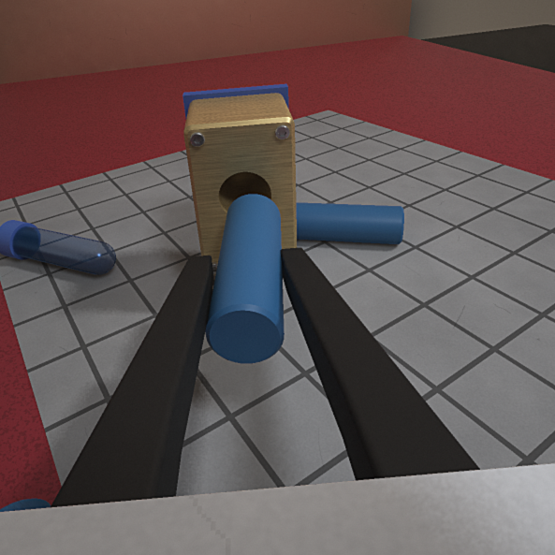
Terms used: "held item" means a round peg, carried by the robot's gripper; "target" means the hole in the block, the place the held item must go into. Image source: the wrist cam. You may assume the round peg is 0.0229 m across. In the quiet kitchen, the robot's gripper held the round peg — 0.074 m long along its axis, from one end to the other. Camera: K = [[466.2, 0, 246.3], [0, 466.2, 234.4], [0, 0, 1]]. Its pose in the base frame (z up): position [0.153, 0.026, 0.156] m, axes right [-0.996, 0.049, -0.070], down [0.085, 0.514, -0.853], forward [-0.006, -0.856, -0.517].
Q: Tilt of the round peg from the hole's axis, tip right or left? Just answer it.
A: Right
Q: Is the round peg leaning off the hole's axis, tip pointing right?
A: Yes
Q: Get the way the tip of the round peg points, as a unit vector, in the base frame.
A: [-0.09, -1.00, -0.02]
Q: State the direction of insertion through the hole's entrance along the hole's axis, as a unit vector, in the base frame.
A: [0.00, -1.00, 0.00]
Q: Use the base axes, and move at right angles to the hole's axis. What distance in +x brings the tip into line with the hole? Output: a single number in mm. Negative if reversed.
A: 2.8
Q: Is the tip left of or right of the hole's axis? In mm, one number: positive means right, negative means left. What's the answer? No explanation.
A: 2.6
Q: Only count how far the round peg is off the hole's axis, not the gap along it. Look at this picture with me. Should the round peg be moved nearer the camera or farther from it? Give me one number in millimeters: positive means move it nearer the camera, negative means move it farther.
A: +5.2 mm
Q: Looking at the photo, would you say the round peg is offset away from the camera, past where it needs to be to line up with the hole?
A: Yes
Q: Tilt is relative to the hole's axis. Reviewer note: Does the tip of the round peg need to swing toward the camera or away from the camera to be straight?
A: The tip needs to swing 2° toward the camera.
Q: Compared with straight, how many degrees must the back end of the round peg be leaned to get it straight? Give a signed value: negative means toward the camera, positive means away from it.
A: +2°
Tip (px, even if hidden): (253, 217)
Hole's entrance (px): (245, 196)
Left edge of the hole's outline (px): (218, 199)
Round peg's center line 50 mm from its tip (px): (248, 287)
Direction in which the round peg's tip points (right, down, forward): [0.05, -0.50, 0.86]
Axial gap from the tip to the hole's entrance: 10.1 mm
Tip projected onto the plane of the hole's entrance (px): (252, 206)
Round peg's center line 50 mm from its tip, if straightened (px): (262, 289)
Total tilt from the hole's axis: 6°
